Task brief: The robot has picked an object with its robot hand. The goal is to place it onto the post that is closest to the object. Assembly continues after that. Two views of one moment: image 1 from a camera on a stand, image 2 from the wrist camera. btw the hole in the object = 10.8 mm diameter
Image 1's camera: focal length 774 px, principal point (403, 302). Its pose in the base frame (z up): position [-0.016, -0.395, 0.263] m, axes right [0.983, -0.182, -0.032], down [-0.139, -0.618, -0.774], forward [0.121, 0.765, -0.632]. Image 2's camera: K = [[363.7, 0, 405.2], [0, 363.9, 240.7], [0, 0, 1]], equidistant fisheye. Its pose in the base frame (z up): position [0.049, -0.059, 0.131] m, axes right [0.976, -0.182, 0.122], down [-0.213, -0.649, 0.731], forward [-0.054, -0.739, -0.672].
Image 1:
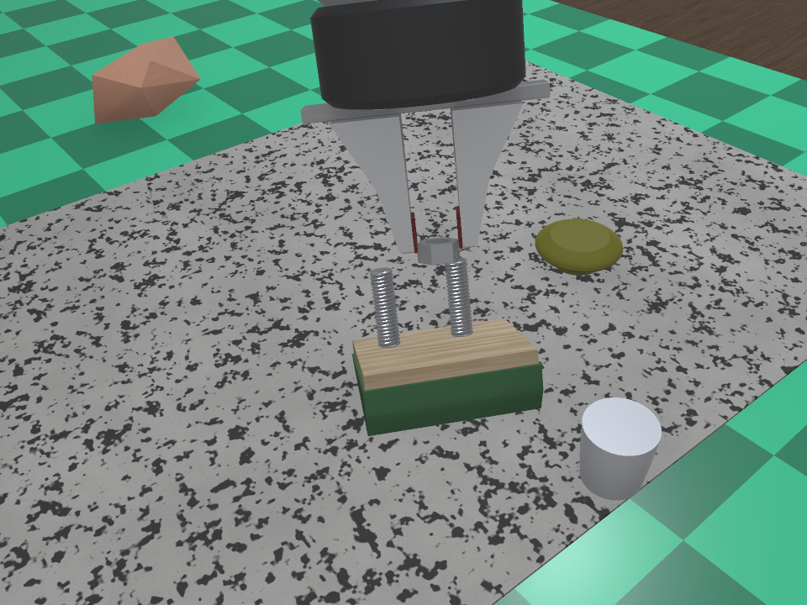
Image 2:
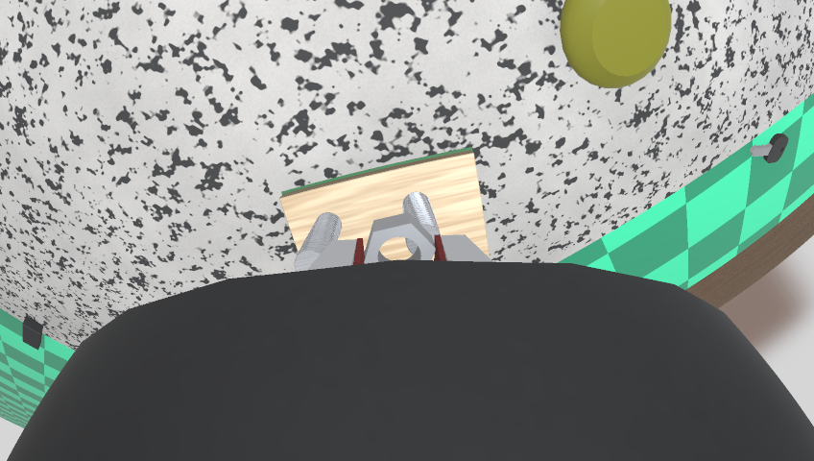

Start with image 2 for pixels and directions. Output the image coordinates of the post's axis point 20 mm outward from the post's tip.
(431, 277)
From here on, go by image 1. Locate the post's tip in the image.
(455, 260)
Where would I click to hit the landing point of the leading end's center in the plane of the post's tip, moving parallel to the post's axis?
(439, 261)
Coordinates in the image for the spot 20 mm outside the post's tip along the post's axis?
(451, 214)
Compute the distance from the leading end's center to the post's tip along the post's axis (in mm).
0.4
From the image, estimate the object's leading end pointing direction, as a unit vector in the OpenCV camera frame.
[0.07, 0.96, 0.26]
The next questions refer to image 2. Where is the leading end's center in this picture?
(397, 243)
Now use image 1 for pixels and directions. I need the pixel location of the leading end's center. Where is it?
(439, 260)
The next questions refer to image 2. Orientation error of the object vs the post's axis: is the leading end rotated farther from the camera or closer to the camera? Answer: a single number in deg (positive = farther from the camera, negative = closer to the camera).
0
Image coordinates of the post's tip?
(423, 241)
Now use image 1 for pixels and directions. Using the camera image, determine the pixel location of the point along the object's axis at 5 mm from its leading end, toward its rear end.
(438, 249)
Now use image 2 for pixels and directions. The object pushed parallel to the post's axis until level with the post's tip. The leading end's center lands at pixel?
(397, 242)
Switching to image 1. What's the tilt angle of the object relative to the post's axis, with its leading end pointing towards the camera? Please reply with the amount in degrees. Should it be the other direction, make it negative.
0
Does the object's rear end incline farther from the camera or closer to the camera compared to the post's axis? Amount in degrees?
0°
